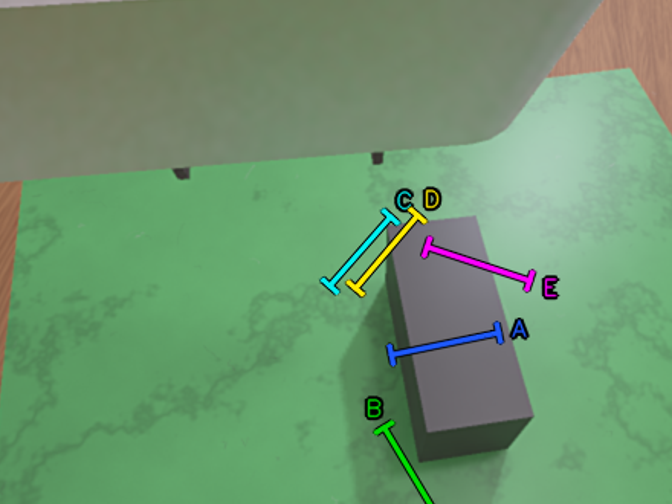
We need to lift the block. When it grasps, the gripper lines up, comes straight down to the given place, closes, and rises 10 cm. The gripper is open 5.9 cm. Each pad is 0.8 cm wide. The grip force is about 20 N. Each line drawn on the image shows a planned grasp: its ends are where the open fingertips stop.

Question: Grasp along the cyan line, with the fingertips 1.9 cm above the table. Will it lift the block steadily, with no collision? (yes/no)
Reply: no
